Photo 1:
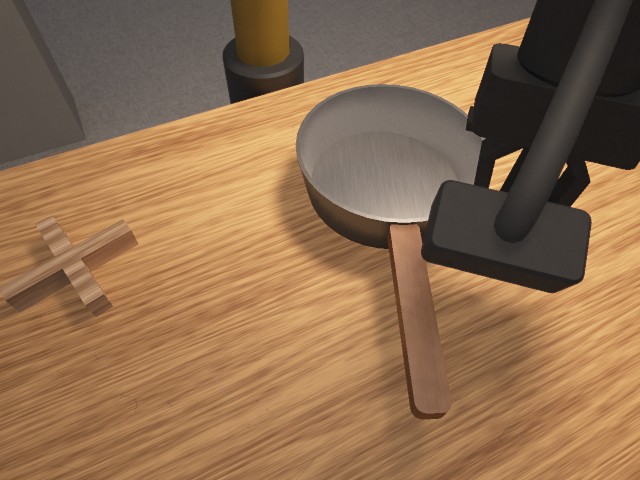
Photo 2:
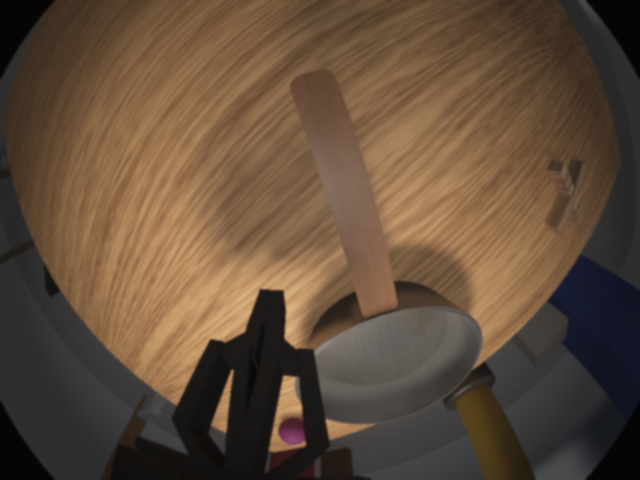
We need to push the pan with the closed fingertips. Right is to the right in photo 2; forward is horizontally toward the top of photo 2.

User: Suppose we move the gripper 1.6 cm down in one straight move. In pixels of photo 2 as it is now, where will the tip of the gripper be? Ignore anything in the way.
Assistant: [277, 286]

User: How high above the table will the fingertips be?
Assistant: 2.4 cm

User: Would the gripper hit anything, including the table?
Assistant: No.

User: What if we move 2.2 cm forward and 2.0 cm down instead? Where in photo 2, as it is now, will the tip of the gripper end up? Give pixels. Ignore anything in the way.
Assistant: [275, 254]

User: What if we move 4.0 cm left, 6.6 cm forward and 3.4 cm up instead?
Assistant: [158, 205]

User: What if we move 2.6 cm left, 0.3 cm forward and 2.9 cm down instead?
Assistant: [246, 273]

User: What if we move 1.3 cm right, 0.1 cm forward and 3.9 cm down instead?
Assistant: [299, 271]

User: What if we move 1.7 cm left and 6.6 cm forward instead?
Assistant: [232, 189]

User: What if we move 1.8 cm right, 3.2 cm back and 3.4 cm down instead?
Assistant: [306, 309]
